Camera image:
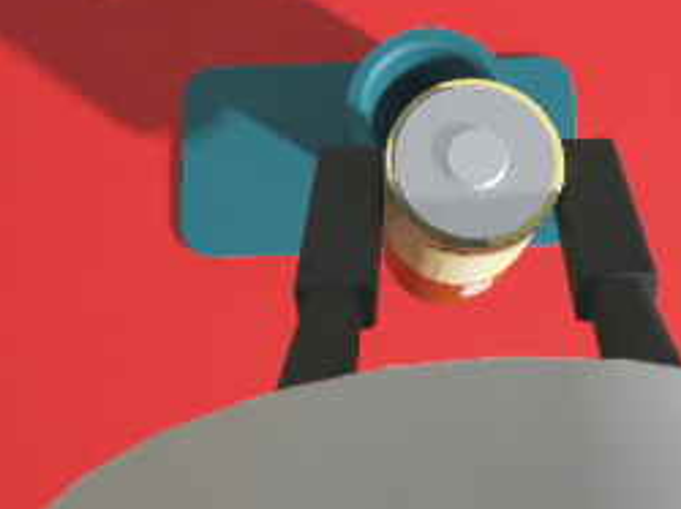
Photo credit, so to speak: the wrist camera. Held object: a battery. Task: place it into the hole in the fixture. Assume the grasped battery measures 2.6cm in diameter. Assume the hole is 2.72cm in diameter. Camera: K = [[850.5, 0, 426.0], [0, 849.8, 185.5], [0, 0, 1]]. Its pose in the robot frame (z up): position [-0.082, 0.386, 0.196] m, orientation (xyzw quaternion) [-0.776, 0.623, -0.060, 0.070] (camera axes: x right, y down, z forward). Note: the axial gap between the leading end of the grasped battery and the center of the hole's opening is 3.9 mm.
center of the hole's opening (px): (430, 107)
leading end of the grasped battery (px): (446, 241)
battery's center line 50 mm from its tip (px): (475, 159)
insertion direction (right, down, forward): [-0.01, 0.18, 0.98]
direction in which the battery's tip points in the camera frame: [-0.06, 0.30, 0.95]
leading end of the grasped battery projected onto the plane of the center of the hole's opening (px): (446, 244)

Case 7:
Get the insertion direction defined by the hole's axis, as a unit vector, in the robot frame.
[0.00, 0.00, -1.00]

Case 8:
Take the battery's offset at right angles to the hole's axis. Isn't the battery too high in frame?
No

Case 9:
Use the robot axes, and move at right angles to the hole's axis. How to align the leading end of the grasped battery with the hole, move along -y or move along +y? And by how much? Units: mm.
+y, 9.3 mm

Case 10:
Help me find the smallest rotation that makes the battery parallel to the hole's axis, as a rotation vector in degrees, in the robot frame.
[-2, -7, 0]

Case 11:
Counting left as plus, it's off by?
-3.1 mm

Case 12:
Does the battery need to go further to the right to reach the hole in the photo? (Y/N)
N

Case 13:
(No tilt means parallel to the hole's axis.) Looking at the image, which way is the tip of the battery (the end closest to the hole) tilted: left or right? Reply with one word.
left

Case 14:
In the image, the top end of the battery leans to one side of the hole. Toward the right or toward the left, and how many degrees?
Toward the right, 3.1°

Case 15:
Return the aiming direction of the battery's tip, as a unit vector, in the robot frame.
[-0.13, 0.03, -0.99]

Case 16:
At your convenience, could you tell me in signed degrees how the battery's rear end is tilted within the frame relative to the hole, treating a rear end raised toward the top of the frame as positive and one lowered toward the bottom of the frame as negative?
+6.8°

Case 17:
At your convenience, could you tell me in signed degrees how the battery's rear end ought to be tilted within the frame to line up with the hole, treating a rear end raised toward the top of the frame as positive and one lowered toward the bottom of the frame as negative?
-6.8°

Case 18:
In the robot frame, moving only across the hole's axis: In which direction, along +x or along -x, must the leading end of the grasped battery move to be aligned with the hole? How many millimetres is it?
+x, 27.7 mm
